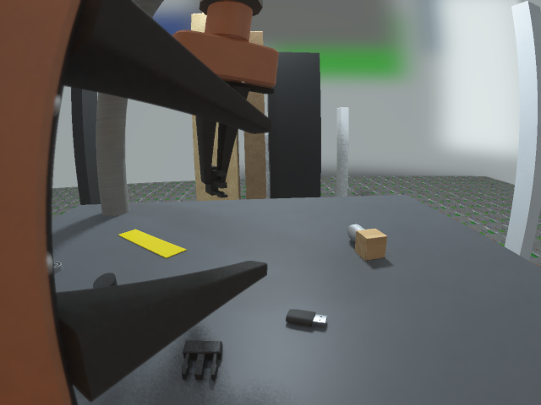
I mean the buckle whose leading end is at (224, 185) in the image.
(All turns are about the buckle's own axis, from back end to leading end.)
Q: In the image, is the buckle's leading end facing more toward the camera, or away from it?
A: Toward
